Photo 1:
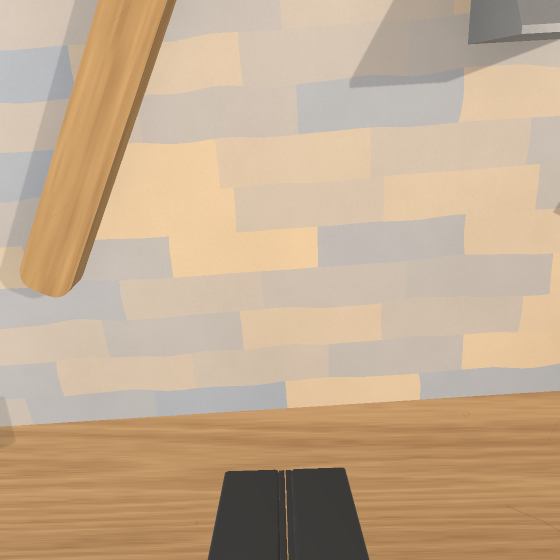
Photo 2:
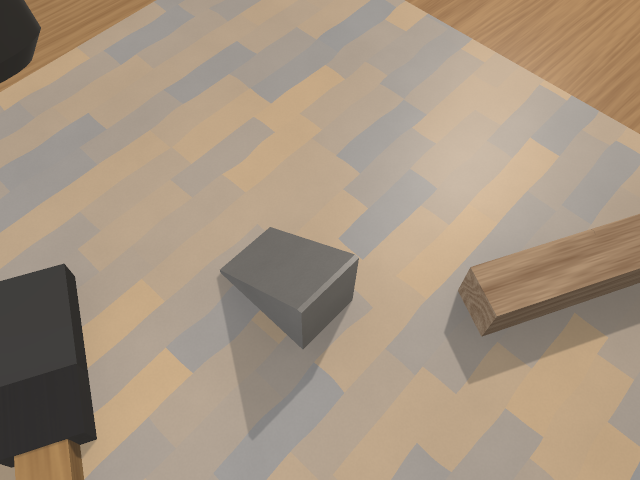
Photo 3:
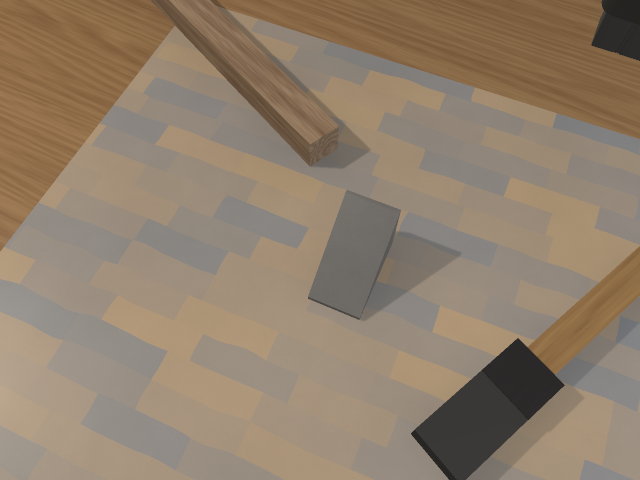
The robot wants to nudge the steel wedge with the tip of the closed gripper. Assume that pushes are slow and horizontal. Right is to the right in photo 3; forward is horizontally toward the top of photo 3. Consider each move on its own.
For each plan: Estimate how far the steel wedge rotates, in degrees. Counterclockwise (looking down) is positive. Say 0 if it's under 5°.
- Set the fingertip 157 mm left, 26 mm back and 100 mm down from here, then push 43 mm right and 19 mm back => -31
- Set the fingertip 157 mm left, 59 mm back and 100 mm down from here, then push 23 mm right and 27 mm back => 32
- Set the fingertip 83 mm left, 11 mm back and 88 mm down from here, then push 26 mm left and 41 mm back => 0
